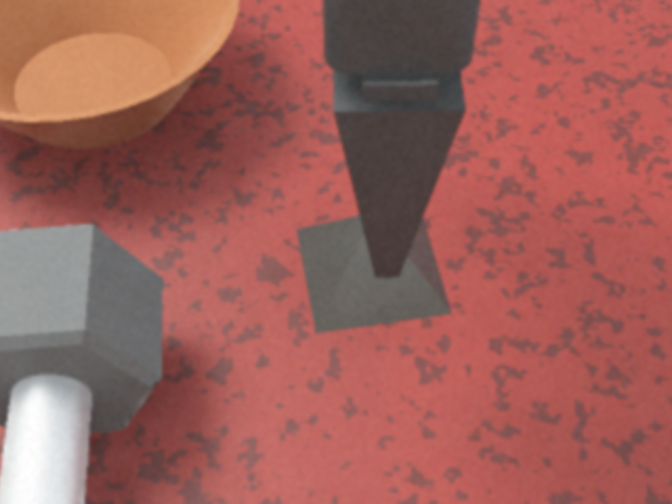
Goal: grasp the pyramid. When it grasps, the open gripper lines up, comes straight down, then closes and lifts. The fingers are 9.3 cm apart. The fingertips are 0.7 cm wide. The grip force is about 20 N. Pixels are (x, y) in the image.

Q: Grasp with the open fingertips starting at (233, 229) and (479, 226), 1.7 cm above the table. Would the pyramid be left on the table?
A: Yes.
